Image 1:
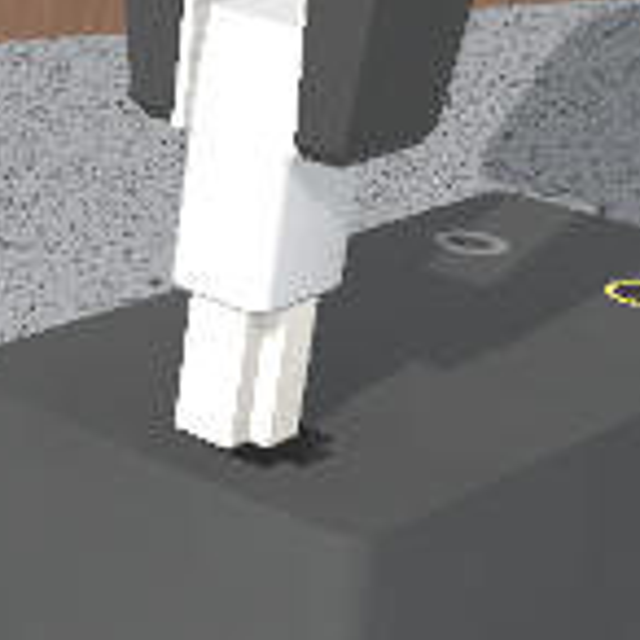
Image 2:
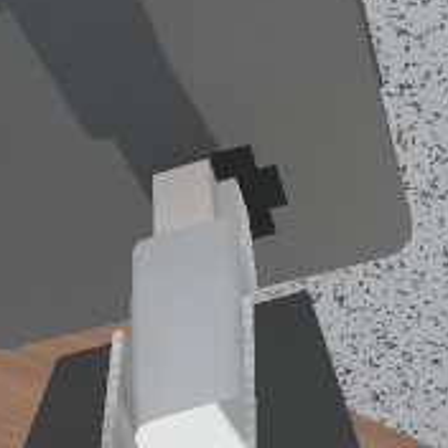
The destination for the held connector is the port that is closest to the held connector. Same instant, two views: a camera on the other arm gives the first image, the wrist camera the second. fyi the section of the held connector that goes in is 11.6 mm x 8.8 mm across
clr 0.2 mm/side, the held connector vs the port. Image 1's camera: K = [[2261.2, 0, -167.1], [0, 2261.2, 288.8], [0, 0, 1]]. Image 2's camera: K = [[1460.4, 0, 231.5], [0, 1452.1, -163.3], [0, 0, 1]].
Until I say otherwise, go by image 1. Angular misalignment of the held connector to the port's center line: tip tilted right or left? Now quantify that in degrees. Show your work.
Tip at (236, 423)
30 mm back along its center line: (276, 139)
If it were straight, that would be at (268, 135)
The difference has a component of 8.3 px right
At about 10.63 px/mm, that's 8.3 / 10.63 = 0.8 mm
Its tail end leans asin(0.8 / 30) = 2° that way, so its tip points left
Final answer: Left, 2°
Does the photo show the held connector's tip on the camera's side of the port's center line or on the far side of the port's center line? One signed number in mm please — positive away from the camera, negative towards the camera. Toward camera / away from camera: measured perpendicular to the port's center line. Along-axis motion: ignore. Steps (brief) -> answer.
Image 1: tip at (236, 423), port at (272, 441)
Image 2: tip at (195, 207), port at (233, 196)
Let g be the gap along the axis, d the offset away from image 1's camera, and s the offset to the right in image 1
s ≈ -3.7 mm
In image 1 it looks 1.3 mm out along the axis: 0.92 g + 0.38 d = 1.3
In image 2 it looks 1.2 mm out along the axis: 0.51 g - 0.57 d - 0.64 s = 1.2
Solving: g = 0.4 mm, d = 2.4 mm
Final answer: 2.4
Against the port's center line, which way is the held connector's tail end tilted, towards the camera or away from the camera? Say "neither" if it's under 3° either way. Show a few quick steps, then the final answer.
If it were straight, the held connector would be seen about 68° from end-on
It's seen about 66° from end-on
Its tail end leans 68 - 66 = 2° towards the camera, so its tip points away from the camera
Final answer: neither
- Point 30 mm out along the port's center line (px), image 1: (307, 150)
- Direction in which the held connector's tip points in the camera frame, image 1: [-0.06, 0.93, 0.37]
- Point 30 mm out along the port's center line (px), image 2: (238, 361)
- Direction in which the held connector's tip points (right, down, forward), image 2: [-0.06, -0.29, 0.95]
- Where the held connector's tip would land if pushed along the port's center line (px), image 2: (195, 206)
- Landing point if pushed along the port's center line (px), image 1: (236, 427)
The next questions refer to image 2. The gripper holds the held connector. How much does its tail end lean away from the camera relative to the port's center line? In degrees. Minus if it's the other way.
0
